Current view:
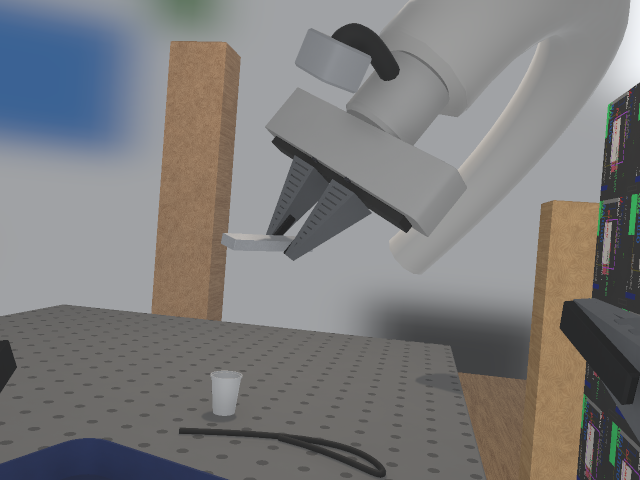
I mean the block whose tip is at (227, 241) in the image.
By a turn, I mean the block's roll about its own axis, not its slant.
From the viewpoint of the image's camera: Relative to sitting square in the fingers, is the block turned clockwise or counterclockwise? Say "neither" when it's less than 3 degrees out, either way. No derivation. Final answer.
Counterclockwise

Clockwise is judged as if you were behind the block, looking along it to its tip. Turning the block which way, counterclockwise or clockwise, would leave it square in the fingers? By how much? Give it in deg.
11 degrees counterclockwise

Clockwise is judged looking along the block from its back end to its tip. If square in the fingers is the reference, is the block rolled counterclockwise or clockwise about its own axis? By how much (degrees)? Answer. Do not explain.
11 degrees clockwise
